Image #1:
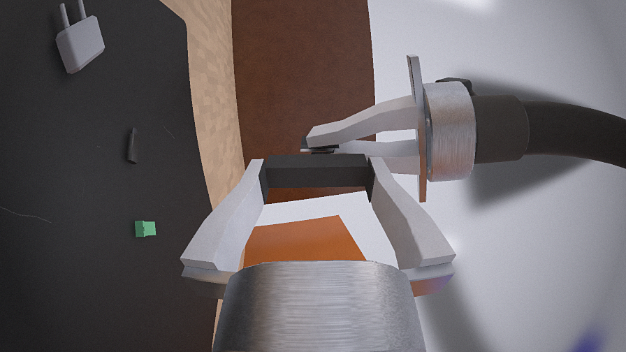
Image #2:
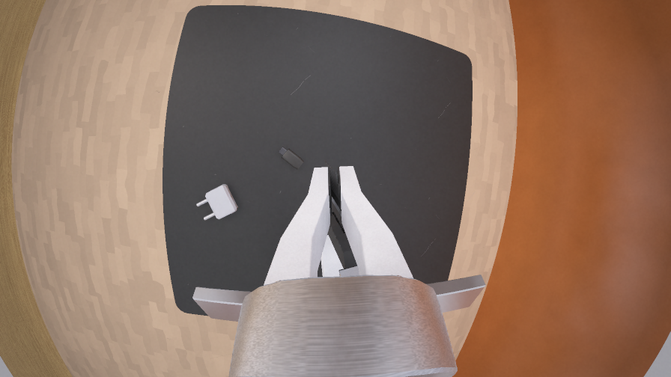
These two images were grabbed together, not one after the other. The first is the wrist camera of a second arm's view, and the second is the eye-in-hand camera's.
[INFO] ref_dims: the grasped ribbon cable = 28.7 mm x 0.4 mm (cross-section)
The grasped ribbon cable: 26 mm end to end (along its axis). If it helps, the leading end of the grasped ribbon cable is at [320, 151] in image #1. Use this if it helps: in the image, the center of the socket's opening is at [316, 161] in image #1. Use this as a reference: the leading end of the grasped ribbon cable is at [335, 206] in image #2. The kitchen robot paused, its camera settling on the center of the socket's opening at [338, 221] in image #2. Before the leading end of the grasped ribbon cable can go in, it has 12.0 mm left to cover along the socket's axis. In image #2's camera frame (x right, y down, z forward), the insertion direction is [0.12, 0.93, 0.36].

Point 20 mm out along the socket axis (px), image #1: [316, 147]
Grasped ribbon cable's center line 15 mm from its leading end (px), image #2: [332, 183]
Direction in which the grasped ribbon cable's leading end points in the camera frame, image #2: [0.12, 0.93, 0.36]
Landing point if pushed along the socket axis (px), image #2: [338, 223]
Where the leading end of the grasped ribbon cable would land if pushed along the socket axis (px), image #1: [320, 160]

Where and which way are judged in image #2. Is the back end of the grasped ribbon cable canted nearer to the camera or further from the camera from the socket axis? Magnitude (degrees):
0°

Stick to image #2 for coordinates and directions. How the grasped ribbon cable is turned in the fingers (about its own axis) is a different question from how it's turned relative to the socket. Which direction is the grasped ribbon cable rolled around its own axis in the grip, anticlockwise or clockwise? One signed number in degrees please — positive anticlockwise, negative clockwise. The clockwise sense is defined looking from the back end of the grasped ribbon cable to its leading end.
13

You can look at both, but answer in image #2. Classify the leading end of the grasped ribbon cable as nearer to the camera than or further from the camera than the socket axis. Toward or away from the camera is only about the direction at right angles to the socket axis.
Nearer

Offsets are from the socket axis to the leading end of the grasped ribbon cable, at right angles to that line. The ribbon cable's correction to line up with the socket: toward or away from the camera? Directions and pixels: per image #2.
Away
